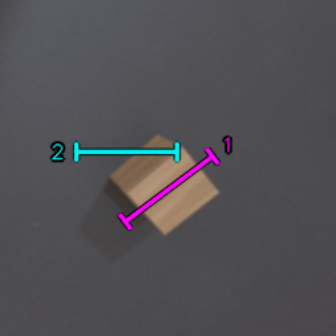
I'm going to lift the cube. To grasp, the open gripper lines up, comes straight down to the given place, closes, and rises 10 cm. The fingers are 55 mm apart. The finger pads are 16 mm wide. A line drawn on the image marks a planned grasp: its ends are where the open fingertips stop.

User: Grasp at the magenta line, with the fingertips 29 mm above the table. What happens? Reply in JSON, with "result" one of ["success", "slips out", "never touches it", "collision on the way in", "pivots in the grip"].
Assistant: {"result": "success"}
